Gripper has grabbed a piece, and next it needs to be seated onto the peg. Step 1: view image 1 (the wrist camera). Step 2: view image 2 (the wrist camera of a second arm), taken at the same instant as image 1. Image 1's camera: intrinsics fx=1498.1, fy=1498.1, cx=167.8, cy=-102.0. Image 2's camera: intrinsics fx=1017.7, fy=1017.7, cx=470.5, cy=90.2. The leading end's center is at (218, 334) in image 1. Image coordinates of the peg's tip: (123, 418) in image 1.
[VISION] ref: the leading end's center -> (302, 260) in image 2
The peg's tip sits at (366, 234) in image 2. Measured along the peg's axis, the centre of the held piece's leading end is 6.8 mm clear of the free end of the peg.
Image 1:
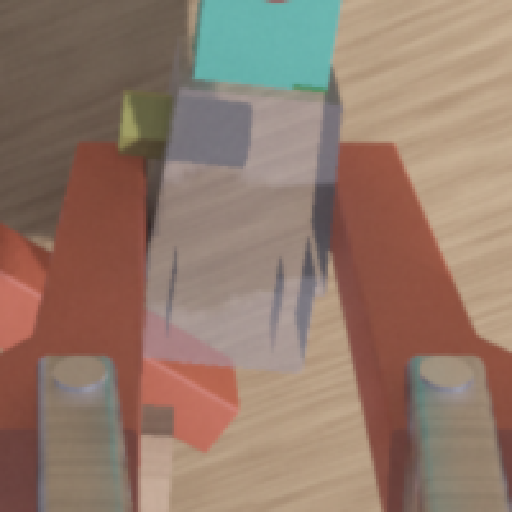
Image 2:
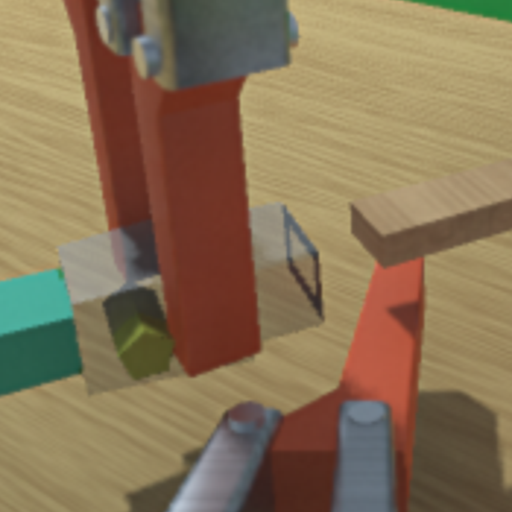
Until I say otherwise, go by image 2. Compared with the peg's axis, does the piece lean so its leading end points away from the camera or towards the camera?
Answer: Towards

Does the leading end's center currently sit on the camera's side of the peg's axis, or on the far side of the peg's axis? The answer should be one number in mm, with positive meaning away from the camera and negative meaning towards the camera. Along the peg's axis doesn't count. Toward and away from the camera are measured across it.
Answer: 13.5

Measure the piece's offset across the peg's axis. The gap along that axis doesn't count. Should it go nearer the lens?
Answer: Yes

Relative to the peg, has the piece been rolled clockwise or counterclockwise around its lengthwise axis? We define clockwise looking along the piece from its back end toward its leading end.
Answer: Counterclockwise

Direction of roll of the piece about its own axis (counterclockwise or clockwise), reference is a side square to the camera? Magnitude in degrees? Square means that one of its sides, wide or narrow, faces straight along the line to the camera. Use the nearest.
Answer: 31° clockwise

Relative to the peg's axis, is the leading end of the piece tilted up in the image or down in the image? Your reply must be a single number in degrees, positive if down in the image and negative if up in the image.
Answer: 2
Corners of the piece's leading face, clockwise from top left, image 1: (139, 295), (294, 311), (303, 375), (137, 358)
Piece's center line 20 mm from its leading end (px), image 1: (240, 187)
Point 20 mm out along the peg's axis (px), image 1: (131, 268)
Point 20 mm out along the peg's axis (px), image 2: (240, 270)
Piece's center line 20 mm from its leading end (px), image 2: (177, 292)
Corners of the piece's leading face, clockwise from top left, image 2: (281, 198), (319, 250), (325, 326), (287, 268)
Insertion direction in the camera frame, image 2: [0.86, -0.19, 0.46]
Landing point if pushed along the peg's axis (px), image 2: (341, 249)
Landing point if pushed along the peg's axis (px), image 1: (215, 382)

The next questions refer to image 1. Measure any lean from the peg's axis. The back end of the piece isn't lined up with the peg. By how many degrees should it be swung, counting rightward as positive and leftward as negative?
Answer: -3°
